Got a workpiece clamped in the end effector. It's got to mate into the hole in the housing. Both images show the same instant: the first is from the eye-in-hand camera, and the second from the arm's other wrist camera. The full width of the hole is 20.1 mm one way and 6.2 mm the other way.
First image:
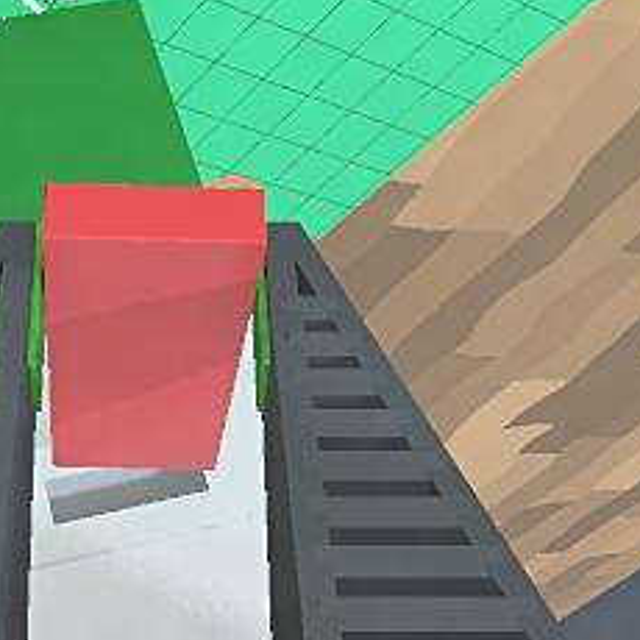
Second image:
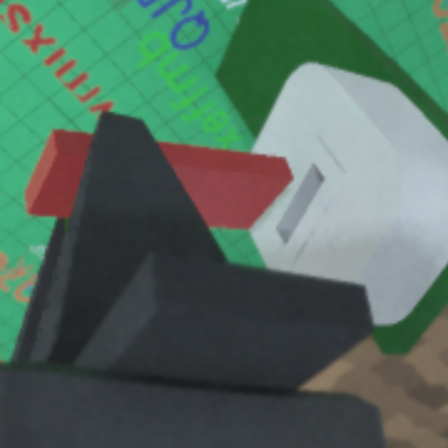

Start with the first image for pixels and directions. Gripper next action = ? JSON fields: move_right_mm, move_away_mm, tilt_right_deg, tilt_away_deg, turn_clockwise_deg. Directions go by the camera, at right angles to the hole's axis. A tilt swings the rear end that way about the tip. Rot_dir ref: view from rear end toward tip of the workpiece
{"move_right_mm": -0.7, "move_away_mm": -0.9, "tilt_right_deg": -1, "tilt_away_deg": 3, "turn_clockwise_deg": -15}
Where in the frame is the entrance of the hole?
[126, 485]
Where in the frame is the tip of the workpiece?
[133, 447]
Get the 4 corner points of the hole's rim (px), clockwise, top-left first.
[43, 480], [196, 447], [209, 490], [54, 525]
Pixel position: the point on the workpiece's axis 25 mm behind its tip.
[142, 354]
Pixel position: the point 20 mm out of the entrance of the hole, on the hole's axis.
[129, 411]
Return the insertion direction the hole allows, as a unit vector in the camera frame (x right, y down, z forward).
[-0.03, 0.52, 0.85]
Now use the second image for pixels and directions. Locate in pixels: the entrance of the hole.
[299, 204]
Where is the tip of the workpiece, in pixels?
[267, 194]
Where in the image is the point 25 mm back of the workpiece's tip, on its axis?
[169, 185]
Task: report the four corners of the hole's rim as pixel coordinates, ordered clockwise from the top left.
[313, 161], [325, 178], [285, 245], [275, 228]
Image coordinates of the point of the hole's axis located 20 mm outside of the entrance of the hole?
[225, 194]
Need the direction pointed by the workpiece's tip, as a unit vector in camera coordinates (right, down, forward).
[0.92, 0.07, 0.37]
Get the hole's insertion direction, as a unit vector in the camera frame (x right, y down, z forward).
[0.94, 0.11, 0.33]
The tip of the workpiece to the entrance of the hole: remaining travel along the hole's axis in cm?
0.91 cm
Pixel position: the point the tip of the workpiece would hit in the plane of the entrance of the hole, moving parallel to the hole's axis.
[300, 199]
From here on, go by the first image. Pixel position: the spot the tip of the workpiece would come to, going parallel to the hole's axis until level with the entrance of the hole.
[132, 478]
